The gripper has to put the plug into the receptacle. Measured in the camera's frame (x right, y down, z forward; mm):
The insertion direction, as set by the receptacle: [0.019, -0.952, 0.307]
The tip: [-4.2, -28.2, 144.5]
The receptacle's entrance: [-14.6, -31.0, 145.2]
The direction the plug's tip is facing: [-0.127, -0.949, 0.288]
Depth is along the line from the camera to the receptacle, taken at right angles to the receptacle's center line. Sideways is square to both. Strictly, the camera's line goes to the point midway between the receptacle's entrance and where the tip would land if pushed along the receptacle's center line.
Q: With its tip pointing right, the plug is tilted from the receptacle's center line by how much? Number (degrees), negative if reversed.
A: -8

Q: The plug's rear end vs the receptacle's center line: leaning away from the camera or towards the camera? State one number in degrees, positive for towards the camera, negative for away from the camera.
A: 0

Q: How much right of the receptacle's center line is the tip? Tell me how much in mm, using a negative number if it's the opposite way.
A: 10.4
